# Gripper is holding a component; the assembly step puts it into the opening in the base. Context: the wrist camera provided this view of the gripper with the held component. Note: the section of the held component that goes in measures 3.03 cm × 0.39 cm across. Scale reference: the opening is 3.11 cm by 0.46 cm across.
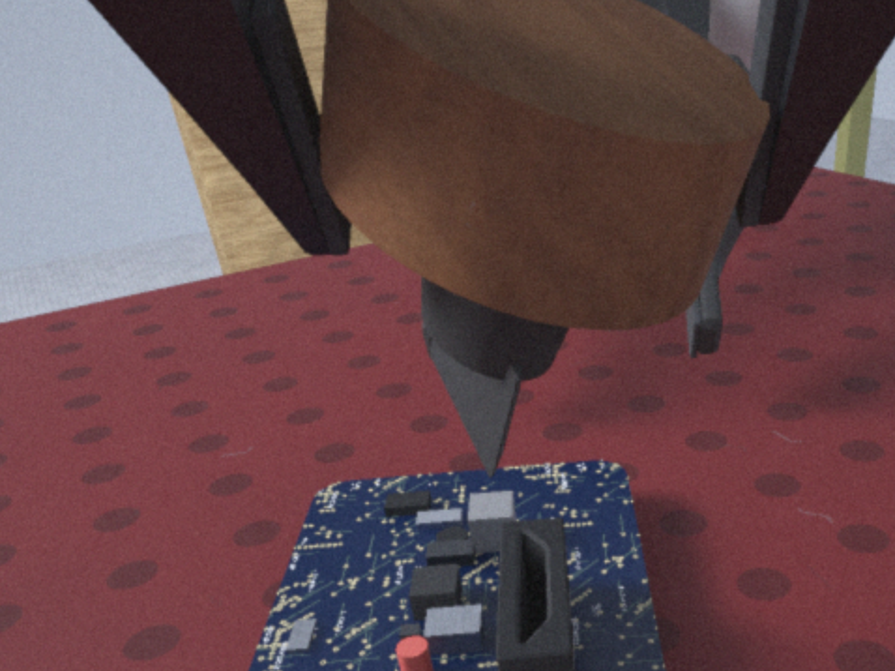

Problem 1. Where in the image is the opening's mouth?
(532, 579)

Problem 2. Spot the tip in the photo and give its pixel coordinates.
(470, 413)

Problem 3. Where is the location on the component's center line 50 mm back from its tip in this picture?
(546, 62)

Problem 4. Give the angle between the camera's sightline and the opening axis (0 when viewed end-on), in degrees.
53°

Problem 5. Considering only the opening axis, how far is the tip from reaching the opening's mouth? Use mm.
31 mm

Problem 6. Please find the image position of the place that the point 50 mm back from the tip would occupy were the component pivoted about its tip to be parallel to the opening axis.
(412, 32)

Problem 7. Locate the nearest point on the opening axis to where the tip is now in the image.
(513, 416)

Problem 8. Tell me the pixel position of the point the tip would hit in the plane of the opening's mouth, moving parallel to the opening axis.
(494, 576)

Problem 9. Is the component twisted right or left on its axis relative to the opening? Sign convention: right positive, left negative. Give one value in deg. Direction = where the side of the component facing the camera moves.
+21

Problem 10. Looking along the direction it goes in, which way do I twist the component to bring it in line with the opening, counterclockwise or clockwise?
Twist it 21° clockwise.

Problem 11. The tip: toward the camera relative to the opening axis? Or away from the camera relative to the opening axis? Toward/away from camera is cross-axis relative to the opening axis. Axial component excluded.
Away

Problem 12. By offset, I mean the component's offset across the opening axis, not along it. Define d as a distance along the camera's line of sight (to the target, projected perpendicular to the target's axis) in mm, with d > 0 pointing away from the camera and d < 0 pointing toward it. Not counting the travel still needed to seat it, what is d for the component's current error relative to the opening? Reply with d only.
3

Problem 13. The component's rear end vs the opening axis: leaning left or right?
Right

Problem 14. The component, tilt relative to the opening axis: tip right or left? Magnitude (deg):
Left, 17°

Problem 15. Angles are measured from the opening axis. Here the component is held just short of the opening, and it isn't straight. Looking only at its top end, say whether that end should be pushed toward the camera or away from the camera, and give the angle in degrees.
Away from the camera, 12°
